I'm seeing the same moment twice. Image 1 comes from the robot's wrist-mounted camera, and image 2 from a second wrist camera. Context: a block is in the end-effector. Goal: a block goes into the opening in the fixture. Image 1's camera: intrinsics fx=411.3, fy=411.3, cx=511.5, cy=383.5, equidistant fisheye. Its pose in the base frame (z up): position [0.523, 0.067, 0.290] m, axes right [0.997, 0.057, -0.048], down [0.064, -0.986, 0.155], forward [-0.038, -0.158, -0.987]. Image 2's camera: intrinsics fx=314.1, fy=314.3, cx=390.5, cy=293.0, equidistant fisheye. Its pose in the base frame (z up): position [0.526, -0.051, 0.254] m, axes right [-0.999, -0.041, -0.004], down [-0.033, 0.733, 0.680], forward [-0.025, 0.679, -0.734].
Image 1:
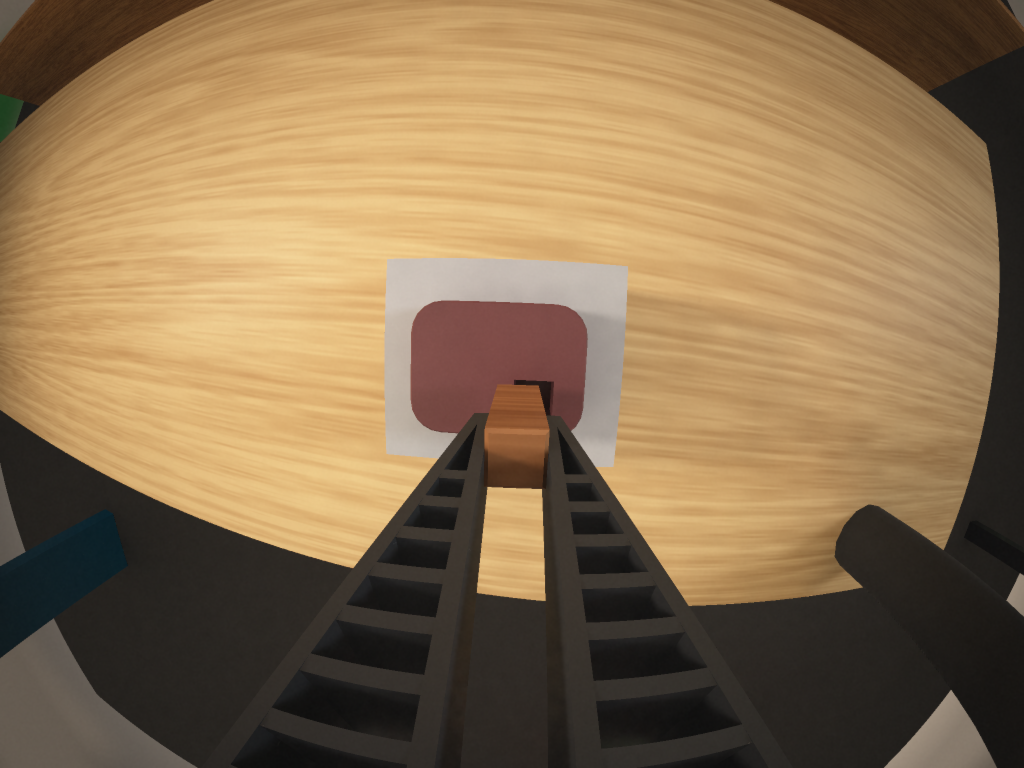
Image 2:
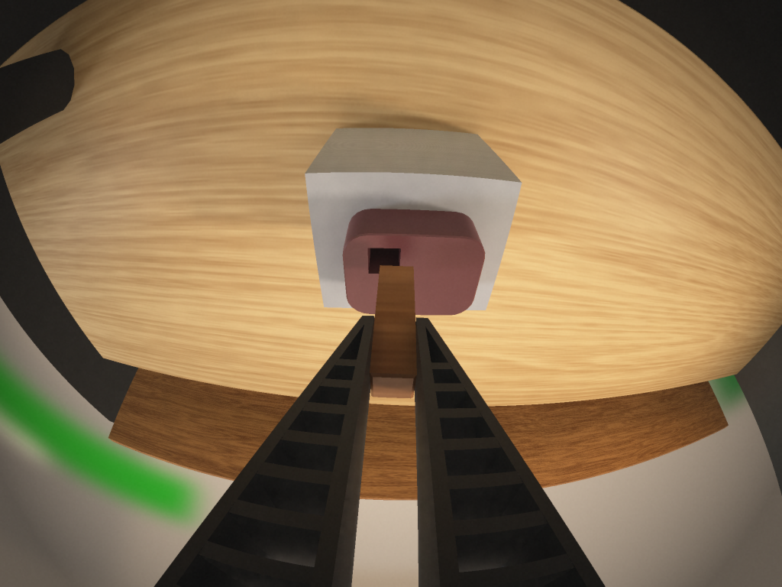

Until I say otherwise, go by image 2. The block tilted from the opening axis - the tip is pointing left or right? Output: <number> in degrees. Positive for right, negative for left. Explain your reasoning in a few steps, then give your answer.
Tip at (396, 277)
50 mm back along its center line: (393, 374)
If it were straight, that would be at (397, 375)
The difference has a component of 4.5 px left
At about 3.06 px/mm, that's 4.5 / 3.06 = 1.5 mm
Its tail end leans asin(1.5 / 50) = 2° that way, so its tip points right
Answer: 2
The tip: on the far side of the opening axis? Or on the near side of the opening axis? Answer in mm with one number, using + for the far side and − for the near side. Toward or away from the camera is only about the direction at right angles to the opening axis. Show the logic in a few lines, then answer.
Tip at (396, 277), opening at (384, 261)
Gap along the axis ≈ 11.1 mm
Pushed straight in, it lands at (396, 262)
Its miss has a component of 0.9 px to the far side
Scale that way ≈ 1.72 px/mm
Offset = 0.9 / 1.72 = 0.5 mm
Answer: 0.5
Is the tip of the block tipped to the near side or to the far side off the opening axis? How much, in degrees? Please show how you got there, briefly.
If it were straight, the block would be seen about 40° from end-on
It's seen about 39° from end-on
Its tail end leans 40 - 39 = 1° to the near side, so its tip points to the far side
Answer: far side, 1°
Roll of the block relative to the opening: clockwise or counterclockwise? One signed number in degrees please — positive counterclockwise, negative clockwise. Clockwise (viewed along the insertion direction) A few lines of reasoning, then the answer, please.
Across its tip, its midline runs from (382, 277) to (410, 278)
Matched to the opening, that would run from (382, 277) to (410, 278)
So it's rolled about 0°
Answer: 0
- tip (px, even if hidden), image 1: (517, 404)
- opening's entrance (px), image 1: (533, 400)
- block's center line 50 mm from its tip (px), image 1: (516, 452)
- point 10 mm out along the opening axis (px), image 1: (533, 405)
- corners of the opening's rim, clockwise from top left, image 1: (514, 379), (554, 381), (551, 420), (512, 418)
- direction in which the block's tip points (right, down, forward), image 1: [0.02, -0.18, 0.98]
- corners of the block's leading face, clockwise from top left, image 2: (382, 265), (411, 266), (409, 288), (382, 287)
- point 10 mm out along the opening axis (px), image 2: (383, 275)
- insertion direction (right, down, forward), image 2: [0.00, -0.68, 0.73]
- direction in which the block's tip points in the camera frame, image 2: [0.03, -0.66, 0.75]
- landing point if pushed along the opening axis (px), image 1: (518, 398)
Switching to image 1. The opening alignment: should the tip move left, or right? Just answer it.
right
